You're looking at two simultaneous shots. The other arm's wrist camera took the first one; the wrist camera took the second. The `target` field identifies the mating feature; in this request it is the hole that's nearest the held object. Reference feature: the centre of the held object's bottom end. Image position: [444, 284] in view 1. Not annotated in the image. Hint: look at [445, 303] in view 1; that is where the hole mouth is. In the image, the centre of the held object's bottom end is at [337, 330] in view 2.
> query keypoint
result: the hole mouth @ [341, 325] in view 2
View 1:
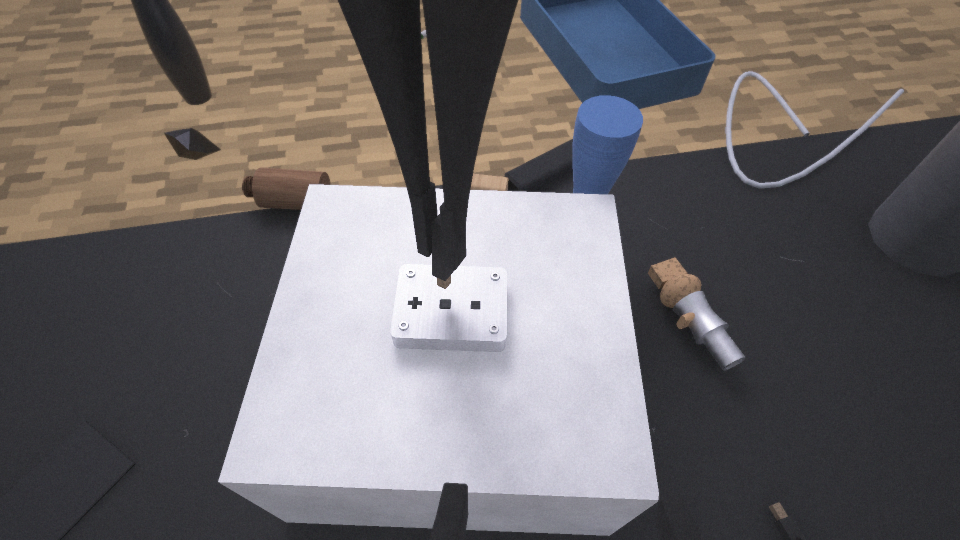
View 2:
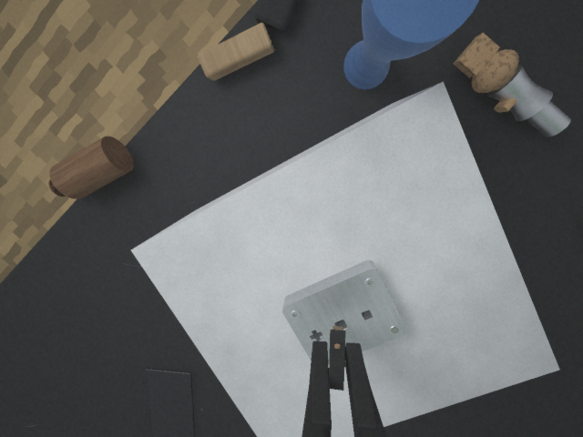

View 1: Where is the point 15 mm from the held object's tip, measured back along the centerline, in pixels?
[443, 259]
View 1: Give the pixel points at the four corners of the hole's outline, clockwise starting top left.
[440, 299], [451, 299], [450, 308], [439, 308]
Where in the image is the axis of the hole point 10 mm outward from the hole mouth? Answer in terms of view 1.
[444, 291]
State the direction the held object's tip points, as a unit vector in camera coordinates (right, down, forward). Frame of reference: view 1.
[-0.02, 0.71, 0.71]
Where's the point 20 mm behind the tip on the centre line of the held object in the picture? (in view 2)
[337, 355]
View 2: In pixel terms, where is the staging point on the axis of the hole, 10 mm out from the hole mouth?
[342, 338]
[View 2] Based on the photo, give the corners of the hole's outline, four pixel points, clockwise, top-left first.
[334, 323], [343, 319], [348, 327], [338, 331]
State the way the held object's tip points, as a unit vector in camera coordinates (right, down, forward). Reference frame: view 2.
[0.17, -0.10, 0.98]
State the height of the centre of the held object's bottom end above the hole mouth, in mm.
9.1 mm
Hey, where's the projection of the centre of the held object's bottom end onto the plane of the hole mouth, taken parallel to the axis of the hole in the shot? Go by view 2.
[336, 318]
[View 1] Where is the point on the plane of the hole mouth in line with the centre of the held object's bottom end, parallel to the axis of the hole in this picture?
[445, 295]
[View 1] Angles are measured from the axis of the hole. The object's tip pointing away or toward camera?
toward
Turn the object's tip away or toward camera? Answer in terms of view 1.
away
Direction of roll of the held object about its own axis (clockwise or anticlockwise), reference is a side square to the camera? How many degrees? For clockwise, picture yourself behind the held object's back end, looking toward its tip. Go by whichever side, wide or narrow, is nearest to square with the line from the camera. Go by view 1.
clockwise, 35 degrees
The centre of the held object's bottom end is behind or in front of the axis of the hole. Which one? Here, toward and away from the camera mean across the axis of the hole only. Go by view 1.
behind
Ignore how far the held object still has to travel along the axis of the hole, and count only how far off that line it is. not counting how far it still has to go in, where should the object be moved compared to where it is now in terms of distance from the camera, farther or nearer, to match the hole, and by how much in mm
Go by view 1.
nearer, 4.2 mm
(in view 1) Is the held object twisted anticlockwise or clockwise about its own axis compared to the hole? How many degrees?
clockwise, 28 degrees
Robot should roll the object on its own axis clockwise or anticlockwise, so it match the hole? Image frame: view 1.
anticlockwise
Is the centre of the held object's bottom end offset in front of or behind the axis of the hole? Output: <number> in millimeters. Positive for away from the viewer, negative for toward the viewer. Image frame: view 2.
-3.8
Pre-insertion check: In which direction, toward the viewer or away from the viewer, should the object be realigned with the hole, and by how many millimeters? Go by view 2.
Away from the viewer, 3.8 mm
